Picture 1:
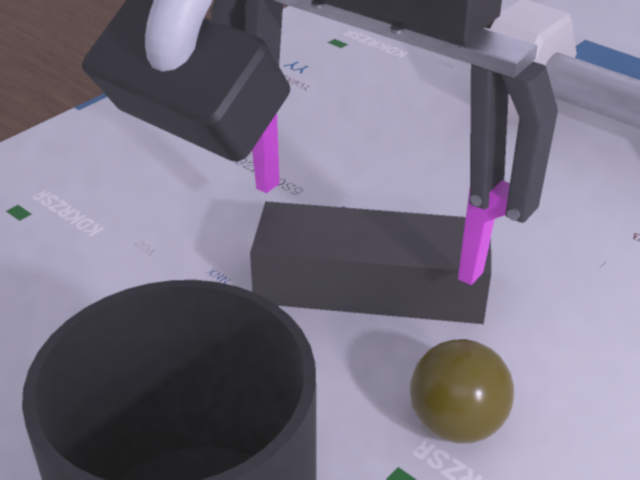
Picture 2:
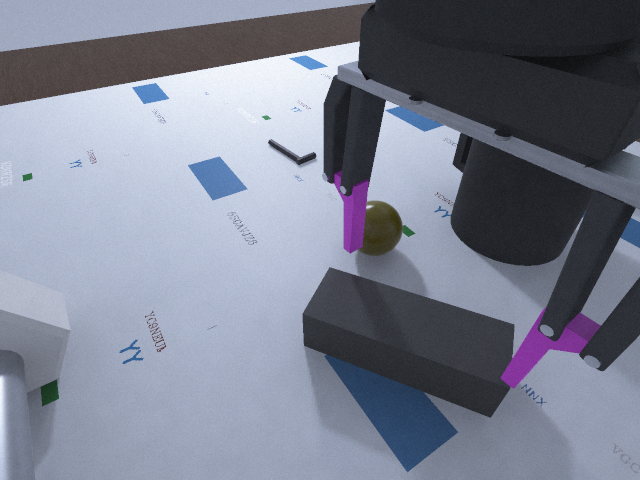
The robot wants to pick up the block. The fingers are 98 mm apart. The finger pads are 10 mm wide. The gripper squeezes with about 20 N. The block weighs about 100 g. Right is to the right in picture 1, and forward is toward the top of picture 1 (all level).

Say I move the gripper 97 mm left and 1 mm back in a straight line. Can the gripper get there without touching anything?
Yes
